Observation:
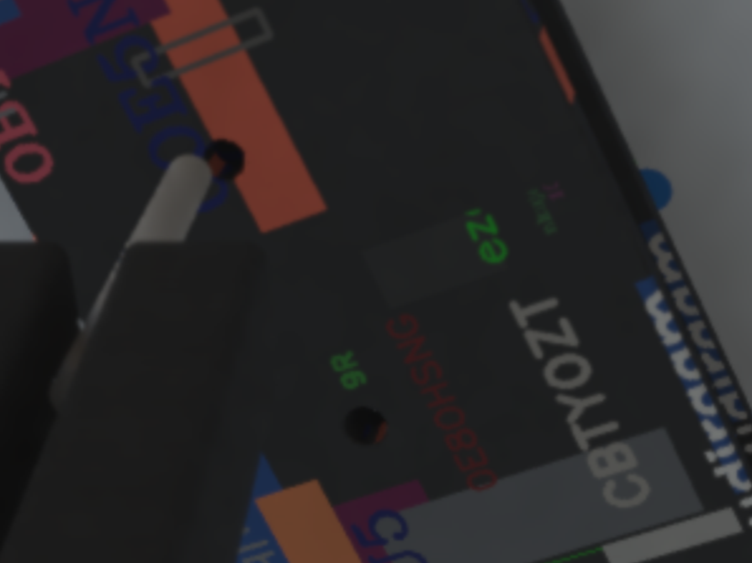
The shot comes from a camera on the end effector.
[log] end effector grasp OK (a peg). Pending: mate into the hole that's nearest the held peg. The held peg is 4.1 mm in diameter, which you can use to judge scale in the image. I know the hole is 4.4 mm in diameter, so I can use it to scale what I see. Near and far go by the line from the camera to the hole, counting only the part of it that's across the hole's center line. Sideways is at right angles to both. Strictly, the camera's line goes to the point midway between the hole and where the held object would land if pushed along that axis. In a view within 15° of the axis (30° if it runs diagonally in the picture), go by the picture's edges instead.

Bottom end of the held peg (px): (189,175)
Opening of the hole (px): (223,160)
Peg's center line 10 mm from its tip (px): (161,231)
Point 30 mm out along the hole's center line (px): (96,347)
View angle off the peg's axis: 31°
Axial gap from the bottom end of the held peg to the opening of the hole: 5.8 mm
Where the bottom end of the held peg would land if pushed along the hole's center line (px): (210,145)
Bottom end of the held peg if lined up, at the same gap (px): (203,190)
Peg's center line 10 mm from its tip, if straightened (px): (149,231)

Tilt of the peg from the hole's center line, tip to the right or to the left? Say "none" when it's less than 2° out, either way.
Left

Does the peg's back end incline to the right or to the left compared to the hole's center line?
Right

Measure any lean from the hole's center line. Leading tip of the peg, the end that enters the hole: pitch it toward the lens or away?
Toward the lens

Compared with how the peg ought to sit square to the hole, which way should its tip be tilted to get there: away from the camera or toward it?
Toward it

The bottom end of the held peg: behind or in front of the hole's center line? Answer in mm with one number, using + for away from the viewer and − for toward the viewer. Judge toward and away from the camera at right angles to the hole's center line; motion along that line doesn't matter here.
-0.5

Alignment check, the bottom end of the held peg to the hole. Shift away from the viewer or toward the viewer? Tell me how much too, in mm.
0.5 mm away

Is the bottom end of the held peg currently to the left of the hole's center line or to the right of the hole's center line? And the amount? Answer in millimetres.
1.9 mm left

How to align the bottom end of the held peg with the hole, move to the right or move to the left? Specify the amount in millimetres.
1.9 mm right
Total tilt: 6°
